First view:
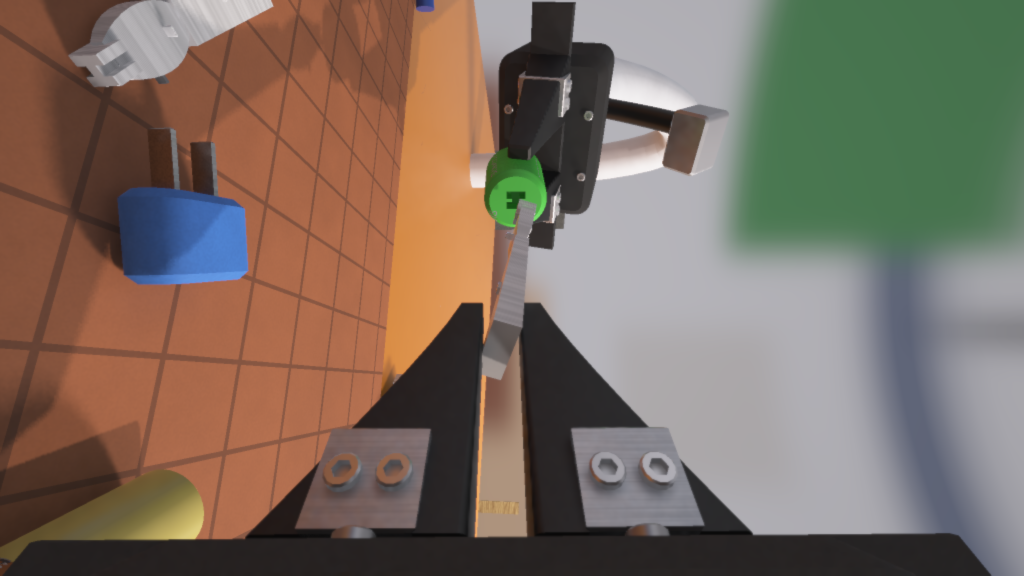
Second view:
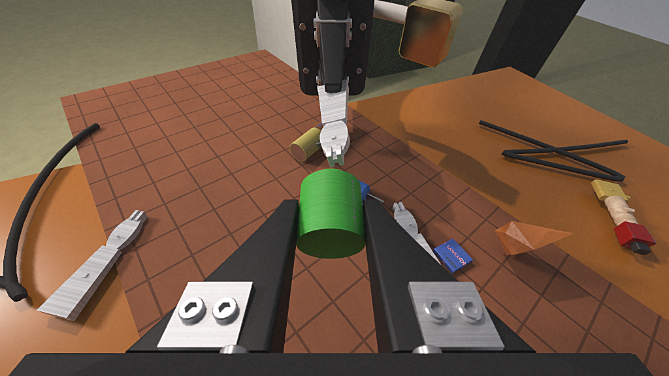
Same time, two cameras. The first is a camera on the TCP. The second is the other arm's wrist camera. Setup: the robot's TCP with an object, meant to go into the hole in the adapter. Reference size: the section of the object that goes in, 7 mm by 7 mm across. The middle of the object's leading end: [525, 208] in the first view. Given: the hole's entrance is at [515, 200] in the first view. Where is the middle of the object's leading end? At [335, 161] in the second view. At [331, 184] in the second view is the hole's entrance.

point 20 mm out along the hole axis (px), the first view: [517, 223]
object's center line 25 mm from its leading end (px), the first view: [519, 241]
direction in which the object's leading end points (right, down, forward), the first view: [0.13, -0.60, 0.79]
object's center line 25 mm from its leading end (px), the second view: [334, 131]
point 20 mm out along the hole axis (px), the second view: [331, 152]
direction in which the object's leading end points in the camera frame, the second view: [0.01, 0.71, -0.71]
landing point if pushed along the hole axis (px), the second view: [335, 179]
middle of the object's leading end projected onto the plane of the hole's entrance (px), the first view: [524, 196]
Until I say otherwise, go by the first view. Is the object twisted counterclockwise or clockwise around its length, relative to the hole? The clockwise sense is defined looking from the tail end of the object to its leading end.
clockwise
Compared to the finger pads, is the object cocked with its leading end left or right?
right
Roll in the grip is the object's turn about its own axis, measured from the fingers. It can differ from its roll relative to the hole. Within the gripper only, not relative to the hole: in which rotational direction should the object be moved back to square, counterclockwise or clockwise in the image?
Counterclockwise
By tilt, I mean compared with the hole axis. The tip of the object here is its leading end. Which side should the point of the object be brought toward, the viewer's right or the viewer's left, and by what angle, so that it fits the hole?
The viewer's left, 8°
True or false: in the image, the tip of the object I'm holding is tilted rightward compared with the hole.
True
